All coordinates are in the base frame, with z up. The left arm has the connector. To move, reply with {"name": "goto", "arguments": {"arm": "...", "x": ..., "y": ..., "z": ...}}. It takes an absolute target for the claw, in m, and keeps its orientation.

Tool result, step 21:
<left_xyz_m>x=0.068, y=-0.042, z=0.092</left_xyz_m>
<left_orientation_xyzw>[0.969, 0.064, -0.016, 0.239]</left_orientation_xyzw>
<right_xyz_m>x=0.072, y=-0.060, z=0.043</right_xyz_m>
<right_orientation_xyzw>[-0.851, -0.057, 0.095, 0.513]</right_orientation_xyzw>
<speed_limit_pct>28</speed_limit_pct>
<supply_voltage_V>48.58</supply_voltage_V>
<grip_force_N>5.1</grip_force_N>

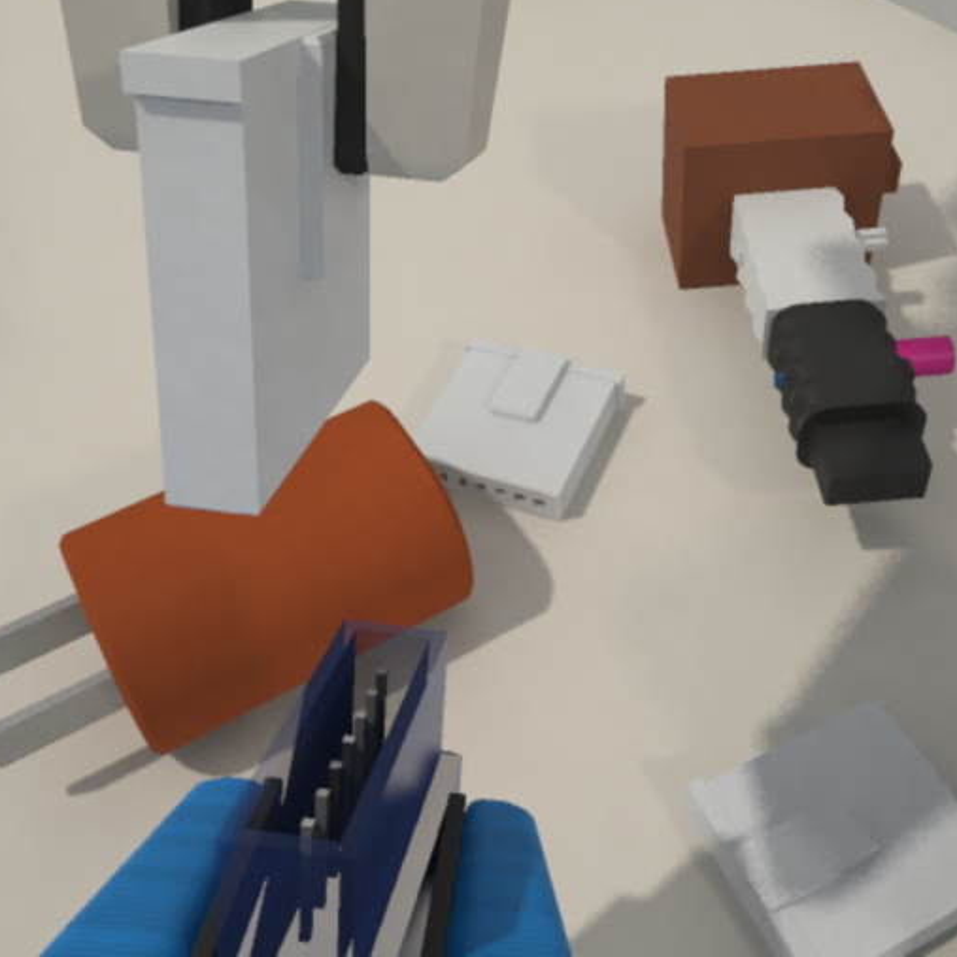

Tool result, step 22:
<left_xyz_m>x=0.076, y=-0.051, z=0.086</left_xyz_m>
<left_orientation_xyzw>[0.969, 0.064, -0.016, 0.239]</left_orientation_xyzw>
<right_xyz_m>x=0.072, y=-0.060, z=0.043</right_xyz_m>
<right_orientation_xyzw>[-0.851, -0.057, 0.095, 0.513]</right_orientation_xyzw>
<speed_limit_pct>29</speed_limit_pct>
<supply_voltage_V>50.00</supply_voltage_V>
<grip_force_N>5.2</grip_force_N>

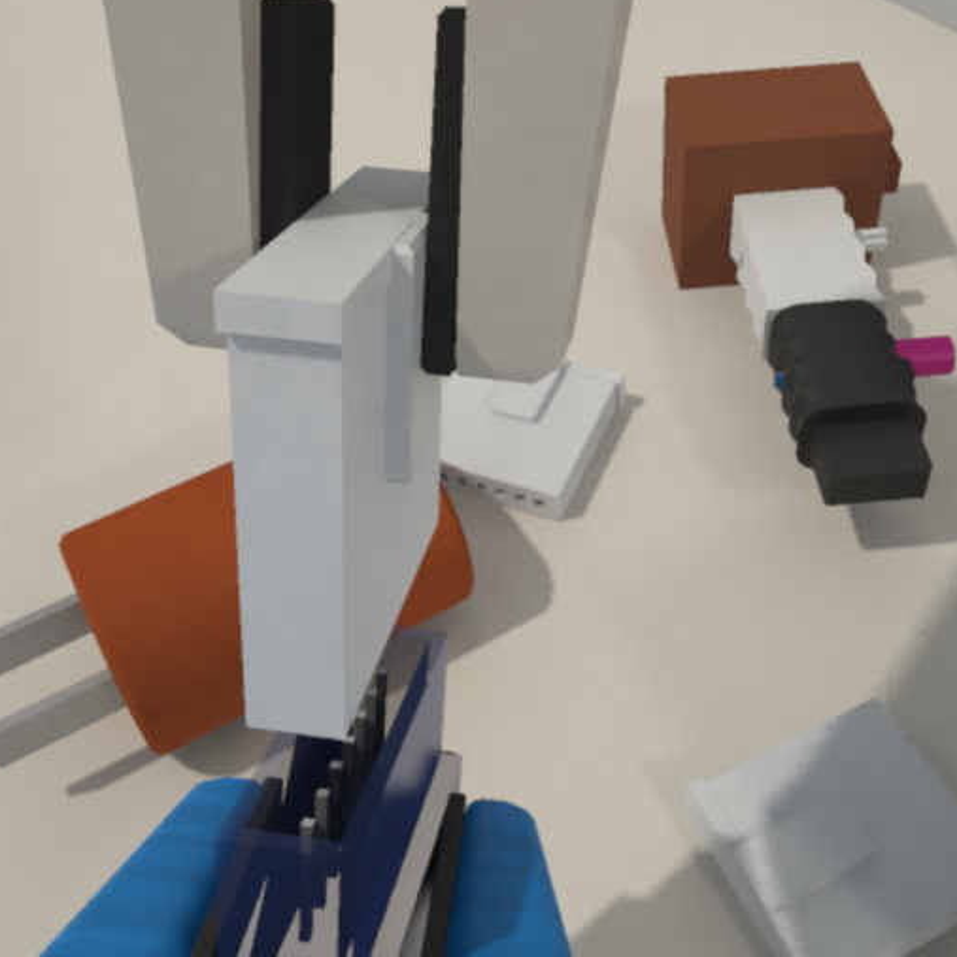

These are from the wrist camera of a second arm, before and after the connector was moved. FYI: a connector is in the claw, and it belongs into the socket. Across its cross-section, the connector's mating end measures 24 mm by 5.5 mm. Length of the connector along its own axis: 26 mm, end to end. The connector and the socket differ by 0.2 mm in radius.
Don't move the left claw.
{"name": "goto", "arguments": {"arm": "left", "x": 0.076, "y": -0.051, "z": 0.086}}
